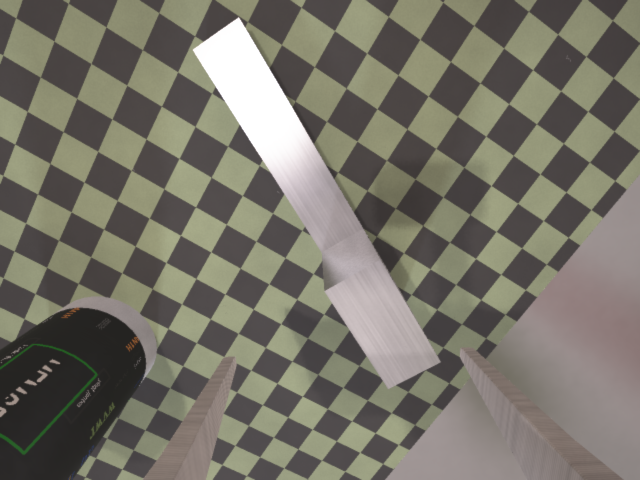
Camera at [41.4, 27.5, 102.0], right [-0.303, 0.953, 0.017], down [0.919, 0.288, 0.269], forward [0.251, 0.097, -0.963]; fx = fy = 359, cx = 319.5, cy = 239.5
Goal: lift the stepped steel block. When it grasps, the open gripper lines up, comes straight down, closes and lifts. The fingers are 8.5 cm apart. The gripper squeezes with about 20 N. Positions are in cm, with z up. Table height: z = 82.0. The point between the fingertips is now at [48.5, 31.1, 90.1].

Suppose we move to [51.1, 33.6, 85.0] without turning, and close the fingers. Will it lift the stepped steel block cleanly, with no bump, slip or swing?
No

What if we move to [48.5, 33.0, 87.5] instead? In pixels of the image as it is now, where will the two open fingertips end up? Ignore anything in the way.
[290, 337] and [476, 330]

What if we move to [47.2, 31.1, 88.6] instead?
[253, 311] and [460, 303]

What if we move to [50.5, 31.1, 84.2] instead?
[249, 327] and [403, 321]

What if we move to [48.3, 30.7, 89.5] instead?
[232, 344] and [448, 336]
